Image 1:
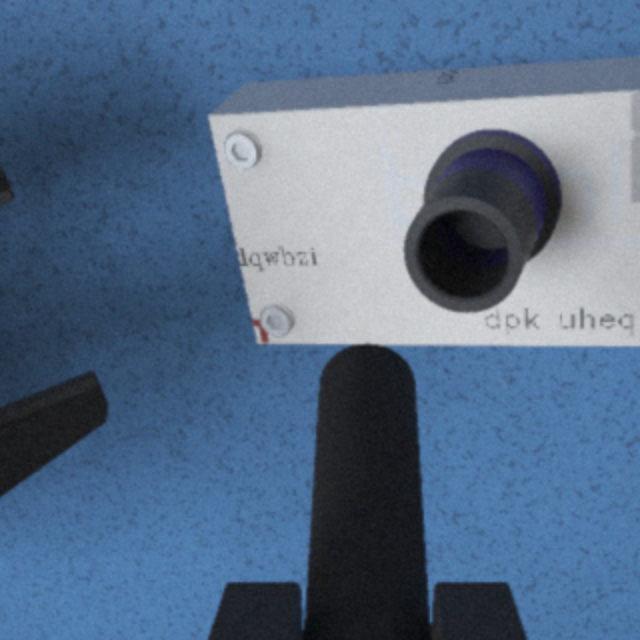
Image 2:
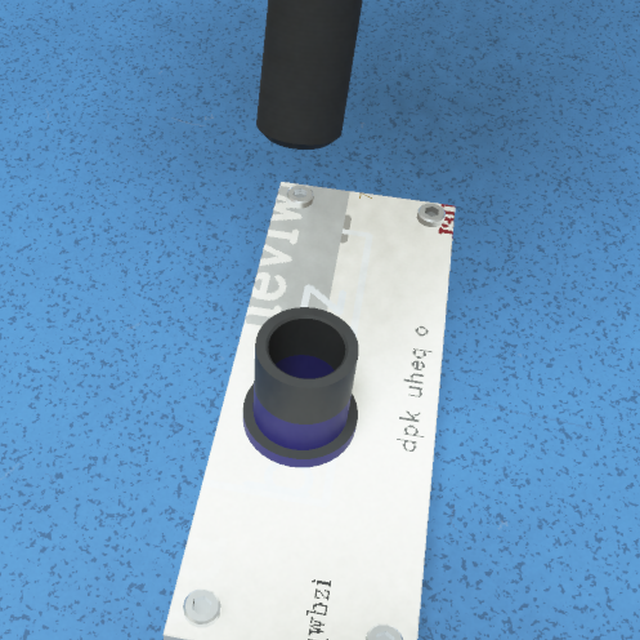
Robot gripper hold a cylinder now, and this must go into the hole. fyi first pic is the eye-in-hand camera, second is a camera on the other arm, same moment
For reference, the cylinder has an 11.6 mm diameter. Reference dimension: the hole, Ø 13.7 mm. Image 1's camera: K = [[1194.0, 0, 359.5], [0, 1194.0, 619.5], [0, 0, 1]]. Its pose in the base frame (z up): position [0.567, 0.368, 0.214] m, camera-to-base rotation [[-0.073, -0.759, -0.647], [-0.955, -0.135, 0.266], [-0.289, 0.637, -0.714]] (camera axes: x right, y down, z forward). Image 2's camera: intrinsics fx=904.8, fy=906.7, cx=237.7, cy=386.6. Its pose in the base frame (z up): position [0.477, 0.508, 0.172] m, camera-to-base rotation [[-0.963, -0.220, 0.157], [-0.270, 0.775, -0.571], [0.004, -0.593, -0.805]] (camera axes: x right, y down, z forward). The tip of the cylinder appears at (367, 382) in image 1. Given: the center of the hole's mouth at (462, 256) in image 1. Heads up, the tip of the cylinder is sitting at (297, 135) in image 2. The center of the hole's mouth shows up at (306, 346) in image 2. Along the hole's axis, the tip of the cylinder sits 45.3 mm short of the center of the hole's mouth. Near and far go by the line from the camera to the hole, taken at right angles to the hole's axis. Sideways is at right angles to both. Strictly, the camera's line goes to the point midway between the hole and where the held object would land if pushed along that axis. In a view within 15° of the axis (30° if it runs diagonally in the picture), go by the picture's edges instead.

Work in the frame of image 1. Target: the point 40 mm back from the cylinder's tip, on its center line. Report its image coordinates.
(367, 592)
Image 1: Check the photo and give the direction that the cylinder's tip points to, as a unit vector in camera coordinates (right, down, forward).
[0.00, -0.65, 0.76]
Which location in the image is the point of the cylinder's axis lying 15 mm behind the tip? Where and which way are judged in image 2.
(312, 21)
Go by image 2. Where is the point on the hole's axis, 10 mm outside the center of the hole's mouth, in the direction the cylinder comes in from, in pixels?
(310, 308)
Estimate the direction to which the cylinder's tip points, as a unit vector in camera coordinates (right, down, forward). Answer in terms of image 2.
[-0.08, 0.79, 0.61]
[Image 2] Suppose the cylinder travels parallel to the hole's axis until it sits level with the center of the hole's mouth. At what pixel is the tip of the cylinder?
(283, 346)
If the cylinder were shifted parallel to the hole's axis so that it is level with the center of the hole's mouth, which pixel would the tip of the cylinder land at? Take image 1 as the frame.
(454, 230)
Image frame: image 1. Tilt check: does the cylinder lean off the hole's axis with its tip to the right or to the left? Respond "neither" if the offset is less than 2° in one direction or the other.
Left
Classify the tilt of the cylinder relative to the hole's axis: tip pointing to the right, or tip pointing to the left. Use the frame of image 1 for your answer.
Left
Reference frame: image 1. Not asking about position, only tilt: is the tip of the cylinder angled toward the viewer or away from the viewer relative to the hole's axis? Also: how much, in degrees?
Away, 8°
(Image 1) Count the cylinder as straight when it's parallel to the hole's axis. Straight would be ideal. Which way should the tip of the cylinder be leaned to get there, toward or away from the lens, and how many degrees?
Toward the lens, 8°
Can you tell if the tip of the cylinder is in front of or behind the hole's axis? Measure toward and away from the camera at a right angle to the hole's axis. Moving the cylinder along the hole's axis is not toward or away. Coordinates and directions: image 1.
In front
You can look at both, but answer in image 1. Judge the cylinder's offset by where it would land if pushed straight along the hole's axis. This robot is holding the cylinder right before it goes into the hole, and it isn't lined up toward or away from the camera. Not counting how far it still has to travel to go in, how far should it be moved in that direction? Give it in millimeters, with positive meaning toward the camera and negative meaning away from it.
-3 mm
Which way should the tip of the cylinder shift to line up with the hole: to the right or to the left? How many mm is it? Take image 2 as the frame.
Right, 4 mm
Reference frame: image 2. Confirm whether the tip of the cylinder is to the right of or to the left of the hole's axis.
Left
